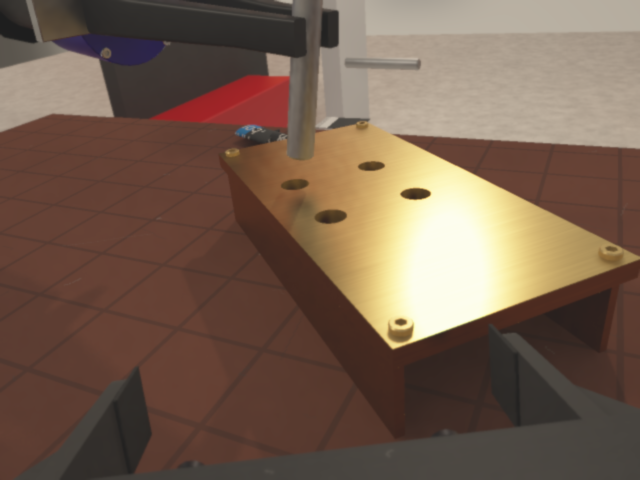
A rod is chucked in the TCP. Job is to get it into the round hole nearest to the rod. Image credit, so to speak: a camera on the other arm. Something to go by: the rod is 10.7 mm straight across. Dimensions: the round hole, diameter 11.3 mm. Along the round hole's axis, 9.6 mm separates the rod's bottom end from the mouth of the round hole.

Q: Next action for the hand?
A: Tilt the rod's rear end 8° to the left and 4° nearer to the camera, pivoting on its tip. Shift the rod 0.32 cm to the left and 0.37 cm nearer to the camera. Then guide it straight in.

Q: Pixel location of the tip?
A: [300, 157]

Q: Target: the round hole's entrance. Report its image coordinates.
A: [295, 184]

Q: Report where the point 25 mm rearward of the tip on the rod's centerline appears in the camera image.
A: [303, 92]

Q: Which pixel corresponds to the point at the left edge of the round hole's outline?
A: [280, 185]

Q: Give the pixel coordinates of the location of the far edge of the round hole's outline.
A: [294, 179]

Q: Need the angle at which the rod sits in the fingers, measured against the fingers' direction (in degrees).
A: 88

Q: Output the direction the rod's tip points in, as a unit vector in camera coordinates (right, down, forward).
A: [-0.06, 0.91, 0.40]

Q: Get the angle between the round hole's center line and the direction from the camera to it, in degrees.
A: 68

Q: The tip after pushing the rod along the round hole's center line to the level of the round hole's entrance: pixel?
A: [302, 180]

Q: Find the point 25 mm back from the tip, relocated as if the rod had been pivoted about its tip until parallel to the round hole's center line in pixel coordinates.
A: [293, 93]

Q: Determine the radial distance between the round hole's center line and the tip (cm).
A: 0.49
